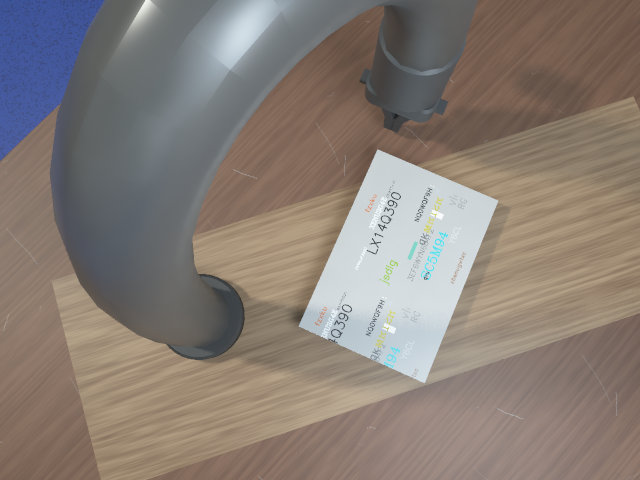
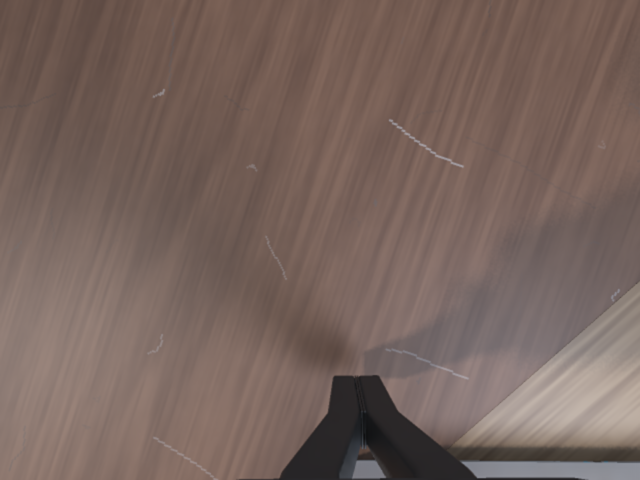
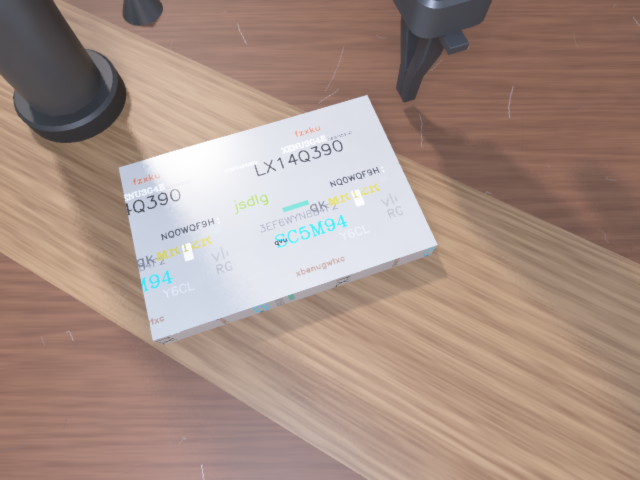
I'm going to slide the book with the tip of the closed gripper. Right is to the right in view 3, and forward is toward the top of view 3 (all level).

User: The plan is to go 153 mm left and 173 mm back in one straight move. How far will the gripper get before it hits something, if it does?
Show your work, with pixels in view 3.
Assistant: Path of the gripper's tip: (405, 93) to (209, 291)
Height above the table: 16 mm to 16 mm
After 34 mm, a finger hits the book at (372, 107).
Answer: About 34 mm
